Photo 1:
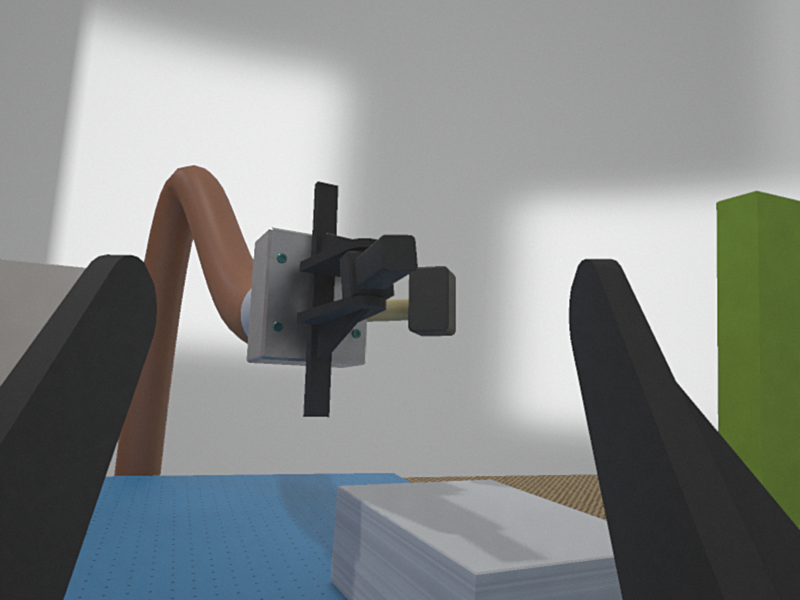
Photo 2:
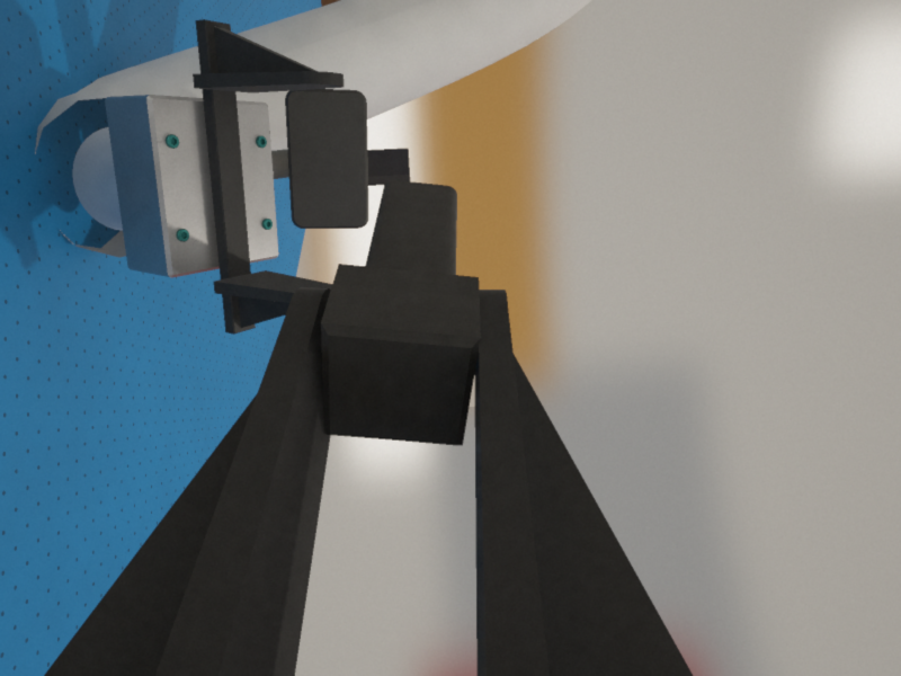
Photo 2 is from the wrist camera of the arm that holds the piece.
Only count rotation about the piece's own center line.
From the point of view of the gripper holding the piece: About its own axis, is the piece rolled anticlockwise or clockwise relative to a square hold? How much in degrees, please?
Clockwise, 6 degrees
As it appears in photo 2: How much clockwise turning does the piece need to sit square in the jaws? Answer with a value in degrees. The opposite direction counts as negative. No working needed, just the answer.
-6
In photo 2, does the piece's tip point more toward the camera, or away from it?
Away
